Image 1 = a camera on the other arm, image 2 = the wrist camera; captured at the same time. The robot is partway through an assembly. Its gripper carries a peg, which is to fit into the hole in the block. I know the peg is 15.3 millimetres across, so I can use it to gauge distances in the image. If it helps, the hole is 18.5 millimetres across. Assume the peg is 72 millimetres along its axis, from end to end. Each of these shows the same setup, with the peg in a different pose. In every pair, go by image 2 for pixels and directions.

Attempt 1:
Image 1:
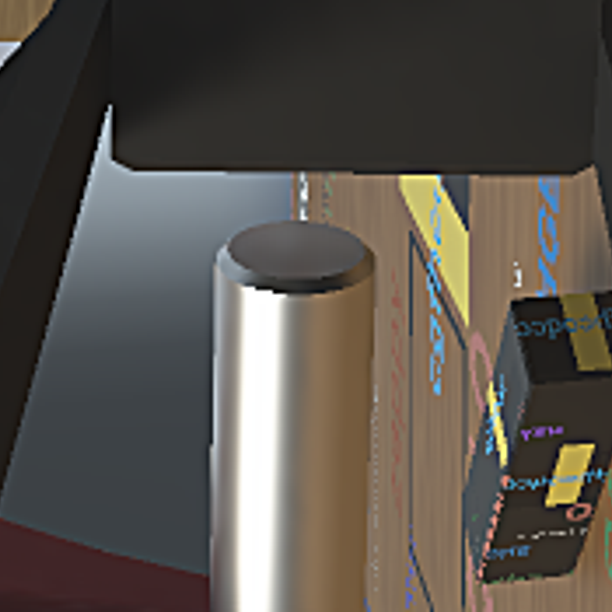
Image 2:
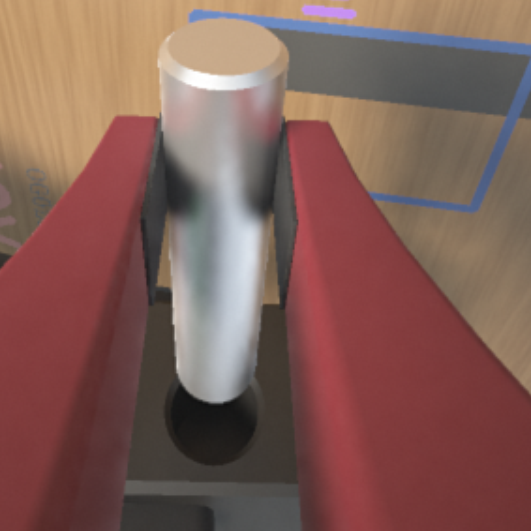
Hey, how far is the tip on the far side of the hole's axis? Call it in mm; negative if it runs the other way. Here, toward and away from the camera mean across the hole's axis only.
1
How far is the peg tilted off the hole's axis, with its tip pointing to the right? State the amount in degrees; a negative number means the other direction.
0
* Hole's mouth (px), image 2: (214, 406)

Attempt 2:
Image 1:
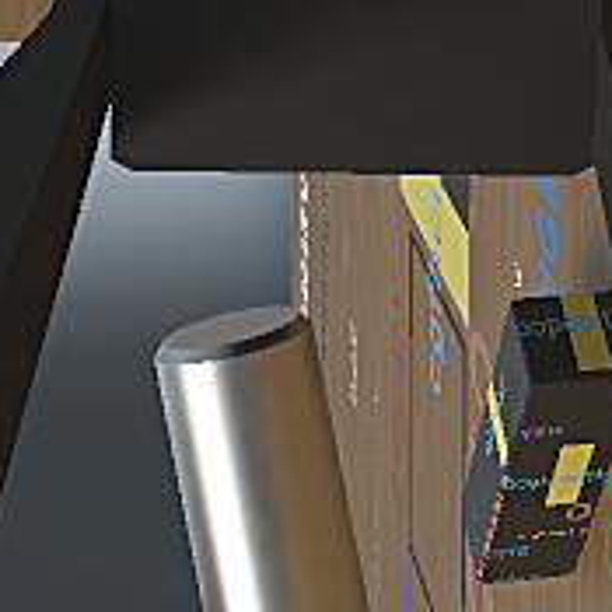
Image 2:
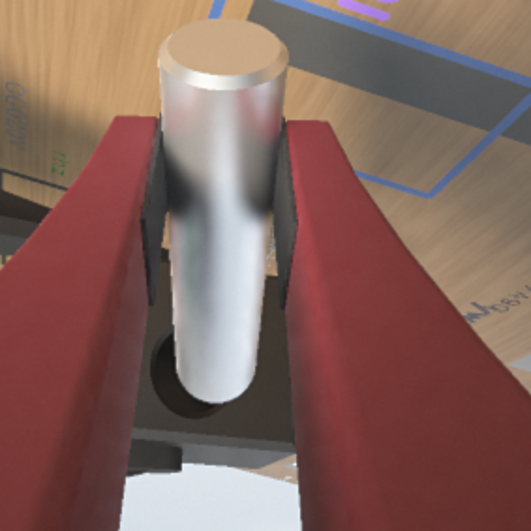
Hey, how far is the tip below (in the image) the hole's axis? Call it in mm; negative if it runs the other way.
5
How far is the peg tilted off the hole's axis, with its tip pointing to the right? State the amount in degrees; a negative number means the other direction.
13
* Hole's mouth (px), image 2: (195, 365)

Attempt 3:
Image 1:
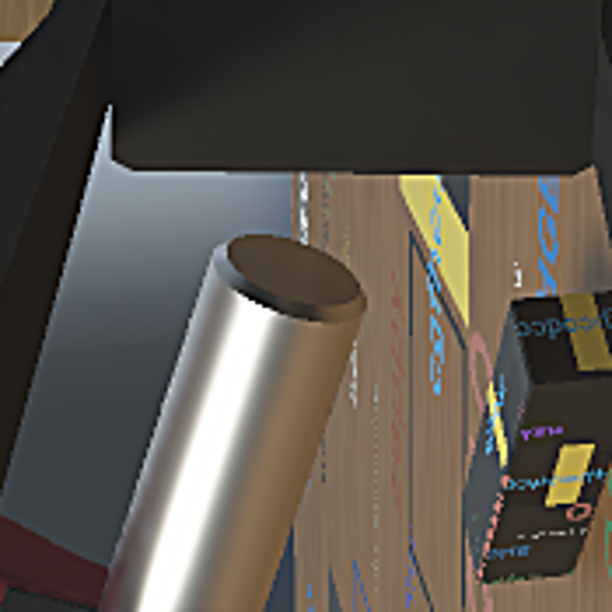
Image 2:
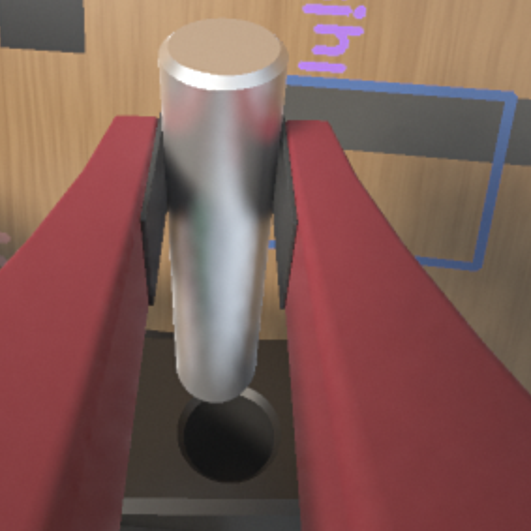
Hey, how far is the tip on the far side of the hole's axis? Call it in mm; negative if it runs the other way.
1
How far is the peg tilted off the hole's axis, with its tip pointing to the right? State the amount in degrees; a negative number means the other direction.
-1
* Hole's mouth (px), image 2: (229, 429)
